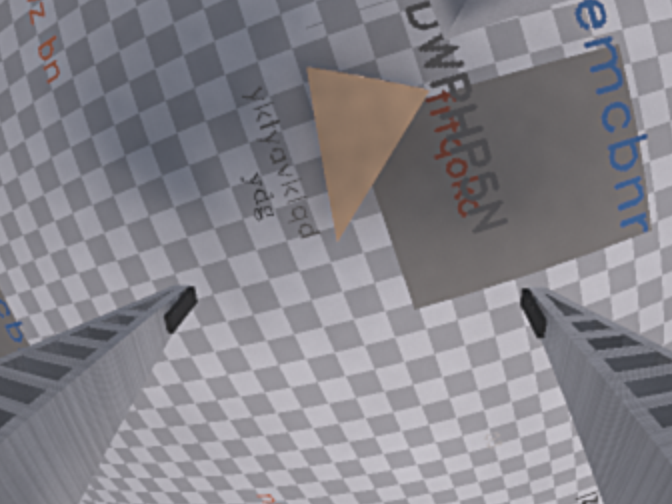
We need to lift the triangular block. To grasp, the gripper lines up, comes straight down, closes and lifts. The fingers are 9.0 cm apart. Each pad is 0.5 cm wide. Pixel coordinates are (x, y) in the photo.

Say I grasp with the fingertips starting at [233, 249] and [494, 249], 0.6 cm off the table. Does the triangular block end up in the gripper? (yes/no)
no
